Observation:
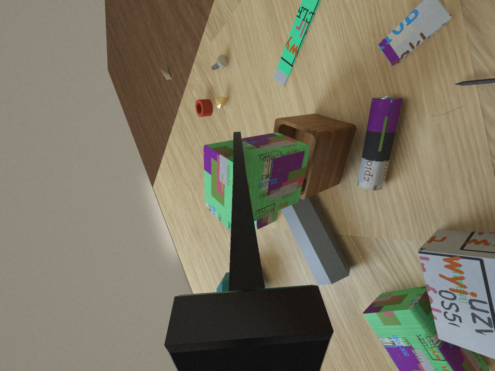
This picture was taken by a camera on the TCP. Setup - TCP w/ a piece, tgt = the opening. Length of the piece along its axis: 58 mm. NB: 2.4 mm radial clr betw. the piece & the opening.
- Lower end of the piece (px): (286, 167)
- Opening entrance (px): (289, 158)
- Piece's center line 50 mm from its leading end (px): (228, 184)
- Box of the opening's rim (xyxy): [270, 122, 315, 195]
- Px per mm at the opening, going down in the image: 1.2
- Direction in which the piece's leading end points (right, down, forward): [0.79, -0.25, 0.56]
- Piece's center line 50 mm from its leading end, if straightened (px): (229, 184)
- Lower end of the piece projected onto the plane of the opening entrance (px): (303, 162)
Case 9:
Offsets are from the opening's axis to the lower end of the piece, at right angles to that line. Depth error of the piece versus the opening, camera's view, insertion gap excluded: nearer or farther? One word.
nearer
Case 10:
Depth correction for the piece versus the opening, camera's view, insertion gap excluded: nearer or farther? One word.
farther
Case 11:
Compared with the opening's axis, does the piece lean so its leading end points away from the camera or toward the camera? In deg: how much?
Toward, 0.1°
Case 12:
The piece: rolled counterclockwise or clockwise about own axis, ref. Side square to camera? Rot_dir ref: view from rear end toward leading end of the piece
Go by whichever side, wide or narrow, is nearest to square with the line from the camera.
Clockwise
